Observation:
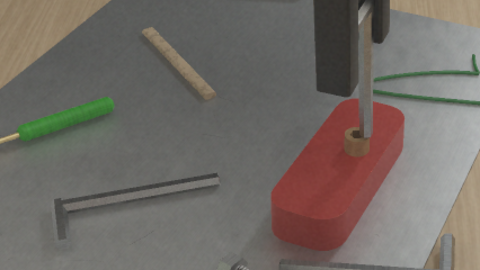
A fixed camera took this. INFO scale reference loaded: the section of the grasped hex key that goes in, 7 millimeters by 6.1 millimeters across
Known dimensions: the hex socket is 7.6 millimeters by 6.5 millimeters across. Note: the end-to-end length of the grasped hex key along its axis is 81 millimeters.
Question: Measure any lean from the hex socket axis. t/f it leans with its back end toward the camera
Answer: true

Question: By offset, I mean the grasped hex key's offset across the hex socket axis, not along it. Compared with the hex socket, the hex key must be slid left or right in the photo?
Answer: Left

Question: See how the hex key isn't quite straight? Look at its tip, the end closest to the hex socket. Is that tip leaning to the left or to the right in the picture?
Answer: Right

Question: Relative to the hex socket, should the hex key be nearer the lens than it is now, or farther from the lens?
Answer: Farther
